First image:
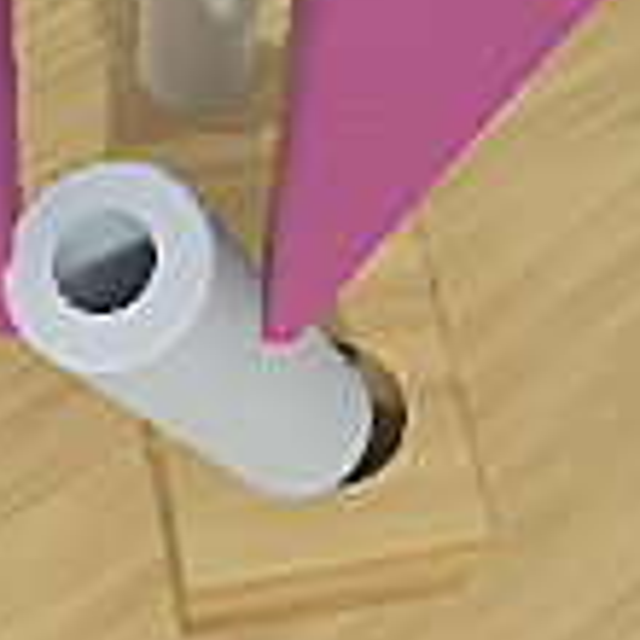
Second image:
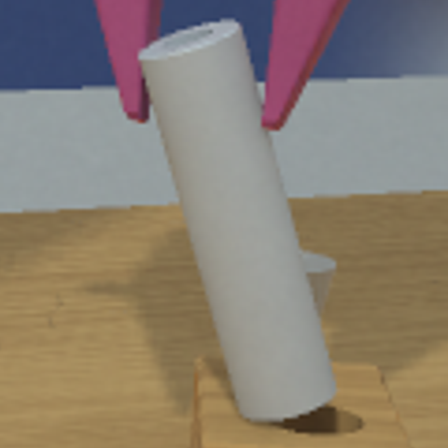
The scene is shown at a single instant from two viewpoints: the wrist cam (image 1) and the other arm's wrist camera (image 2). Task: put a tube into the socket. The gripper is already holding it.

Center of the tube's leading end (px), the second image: (287, 398)
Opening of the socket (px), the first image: (330, 412)
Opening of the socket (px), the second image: (312, 419)
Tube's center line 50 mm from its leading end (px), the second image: (210, 116)
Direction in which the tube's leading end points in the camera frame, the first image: [0.27, 0.16, 0.95]
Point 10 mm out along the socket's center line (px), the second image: (318, 362)
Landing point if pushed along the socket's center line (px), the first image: (291, 431)
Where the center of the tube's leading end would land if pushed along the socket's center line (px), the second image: (285, 419)
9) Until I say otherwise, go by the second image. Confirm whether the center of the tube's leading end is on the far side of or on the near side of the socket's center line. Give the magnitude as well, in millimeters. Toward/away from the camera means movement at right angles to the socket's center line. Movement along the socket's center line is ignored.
Near side, 1.8 mm
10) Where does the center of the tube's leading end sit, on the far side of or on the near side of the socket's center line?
Near side
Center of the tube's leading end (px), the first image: (294, 420)
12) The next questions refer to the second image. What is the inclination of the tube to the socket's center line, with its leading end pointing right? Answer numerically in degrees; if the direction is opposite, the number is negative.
18
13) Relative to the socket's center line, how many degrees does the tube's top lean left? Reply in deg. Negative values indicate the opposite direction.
18
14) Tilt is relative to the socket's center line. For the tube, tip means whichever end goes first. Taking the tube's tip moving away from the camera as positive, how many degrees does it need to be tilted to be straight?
-7°
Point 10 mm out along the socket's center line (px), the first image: (340, 380)
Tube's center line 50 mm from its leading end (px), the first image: (155, 304)
